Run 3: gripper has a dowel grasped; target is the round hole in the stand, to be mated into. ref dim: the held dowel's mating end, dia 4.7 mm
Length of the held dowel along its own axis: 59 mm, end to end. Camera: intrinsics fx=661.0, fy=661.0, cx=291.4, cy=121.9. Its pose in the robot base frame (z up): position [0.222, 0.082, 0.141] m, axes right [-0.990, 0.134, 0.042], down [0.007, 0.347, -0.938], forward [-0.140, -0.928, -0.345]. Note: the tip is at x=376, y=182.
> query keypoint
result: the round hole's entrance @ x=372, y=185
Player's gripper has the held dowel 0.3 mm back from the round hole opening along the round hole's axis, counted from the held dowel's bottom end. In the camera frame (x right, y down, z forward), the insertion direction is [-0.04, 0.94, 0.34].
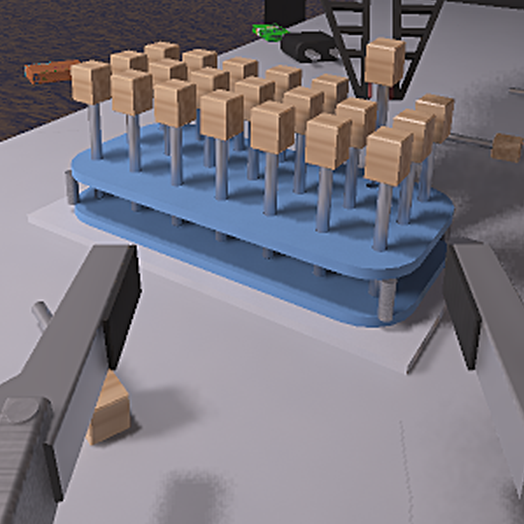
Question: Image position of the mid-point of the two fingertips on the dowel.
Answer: x=379, y=99
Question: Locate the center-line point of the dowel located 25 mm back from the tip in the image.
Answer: x=380, y=127
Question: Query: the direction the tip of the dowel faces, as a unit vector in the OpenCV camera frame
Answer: [-0.01, 0.91, 0.41]
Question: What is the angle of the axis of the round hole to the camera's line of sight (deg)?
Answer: 65
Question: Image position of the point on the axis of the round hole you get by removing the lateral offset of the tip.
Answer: x=372, y=185
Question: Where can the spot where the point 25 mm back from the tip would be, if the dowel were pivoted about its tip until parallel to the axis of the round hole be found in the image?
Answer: x=381, y=125
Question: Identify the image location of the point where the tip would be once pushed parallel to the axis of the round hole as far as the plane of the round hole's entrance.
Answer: x=376, y=183
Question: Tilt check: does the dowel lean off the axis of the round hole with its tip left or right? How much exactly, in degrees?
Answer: 1° right
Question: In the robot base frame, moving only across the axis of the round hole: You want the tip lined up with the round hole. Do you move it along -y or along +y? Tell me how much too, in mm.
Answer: 2 mm +y
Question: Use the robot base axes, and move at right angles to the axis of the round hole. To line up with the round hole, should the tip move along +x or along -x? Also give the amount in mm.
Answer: 2 mm +x
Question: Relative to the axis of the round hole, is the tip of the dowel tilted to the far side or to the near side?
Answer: Far side
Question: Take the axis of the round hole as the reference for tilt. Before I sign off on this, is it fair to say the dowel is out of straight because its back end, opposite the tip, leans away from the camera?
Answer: No
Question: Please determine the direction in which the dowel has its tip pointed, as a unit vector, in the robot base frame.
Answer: [-0.04, -0.07, -1.00]
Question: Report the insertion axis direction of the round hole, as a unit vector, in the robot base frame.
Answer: [0.00, 0.00, -1.00]
